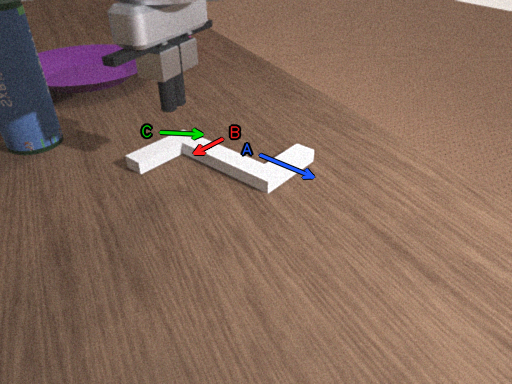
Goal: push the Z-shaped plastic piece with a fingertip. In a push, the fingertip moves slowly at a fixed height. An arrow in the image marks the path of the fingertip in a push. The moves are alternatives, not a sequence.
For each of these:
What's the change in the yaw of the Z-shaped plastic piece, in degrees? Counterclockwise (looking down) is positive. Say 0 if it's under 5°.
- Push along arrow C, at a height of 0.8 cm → -10
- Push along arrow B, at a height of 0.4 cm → 19
